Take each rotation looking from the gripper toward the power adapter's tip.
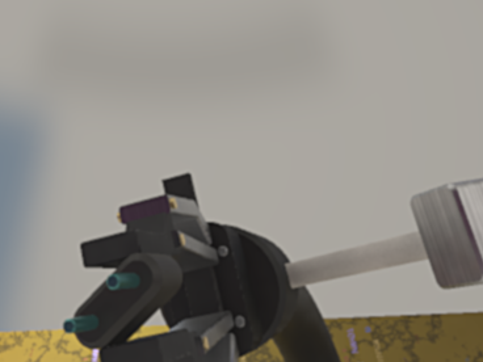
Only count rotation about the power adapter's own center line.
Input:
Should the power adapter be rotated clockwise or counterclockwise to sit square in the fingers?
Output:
Counterclockwise
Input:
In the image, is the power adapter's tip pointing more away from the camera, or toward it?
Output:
Toward
